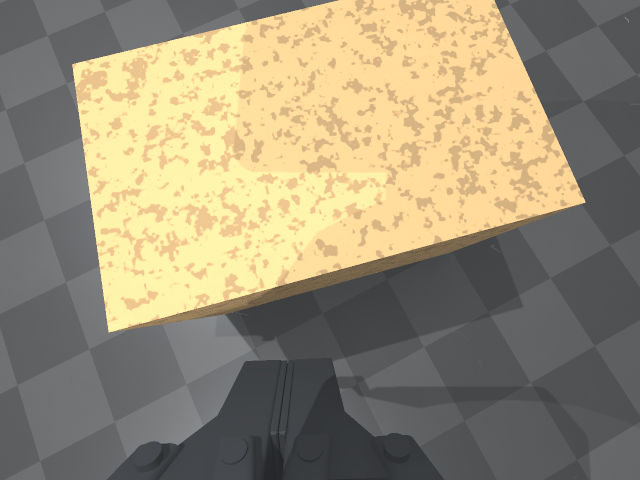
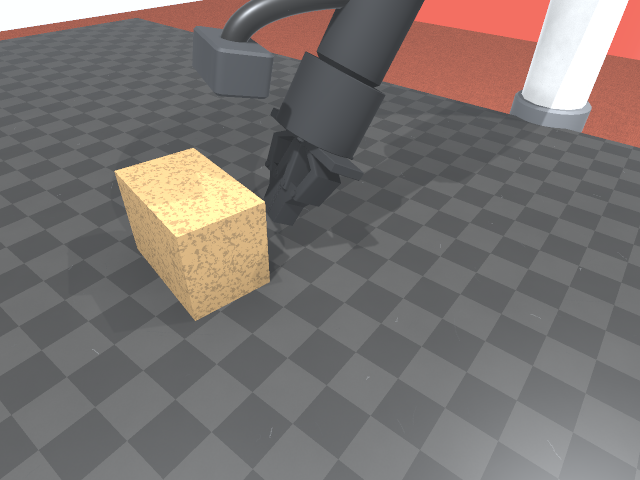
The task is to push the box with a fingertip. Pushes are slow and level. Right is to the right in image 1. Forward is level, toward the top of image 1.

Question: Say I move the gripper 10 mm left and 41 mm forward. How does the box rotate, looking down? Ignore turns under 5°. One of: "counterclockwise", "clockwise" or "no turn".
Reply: clockwise

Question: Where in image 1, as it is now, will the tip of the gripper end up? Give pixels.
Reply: [258, 236]

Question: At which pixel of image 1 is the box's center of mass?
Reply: [317, 187]
